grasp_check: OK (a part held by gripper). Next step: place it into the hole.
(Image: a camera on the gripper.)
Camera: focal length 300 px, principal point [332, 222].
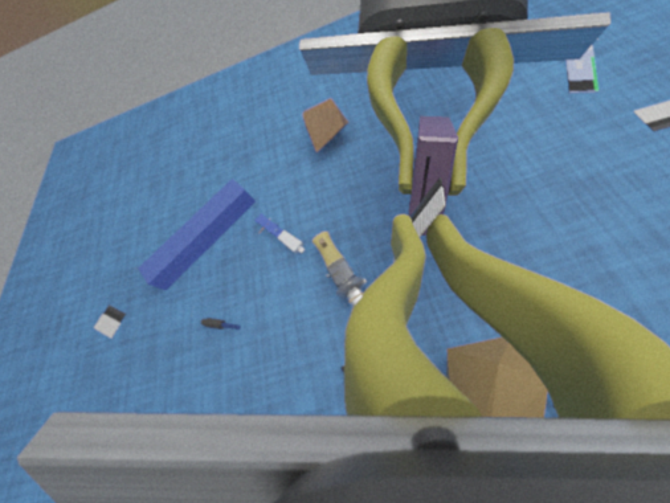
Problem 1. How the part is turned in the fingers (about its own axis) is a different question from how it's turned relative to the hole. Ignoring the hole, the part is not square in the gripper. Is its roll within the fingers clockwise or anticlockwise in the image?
Clockwise

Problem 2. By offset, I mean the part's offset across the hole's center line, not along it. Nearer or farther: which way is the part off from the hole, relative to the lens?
Farther

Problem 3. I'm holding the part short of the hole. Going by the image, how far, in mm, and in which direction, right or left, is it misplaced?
2.0 mm, left

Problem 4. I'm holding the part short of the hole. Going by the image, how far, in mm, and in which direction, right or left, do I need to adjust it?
2.0 mm, right

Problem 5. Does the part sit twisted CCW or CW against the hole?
It sits twisted 26° CW.

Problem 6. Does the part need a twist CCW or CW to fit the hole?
It needs a 26° twist CCW.

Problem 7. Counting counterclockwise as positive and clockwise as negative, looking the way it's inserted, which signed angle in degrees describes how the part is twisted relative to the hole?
-26°
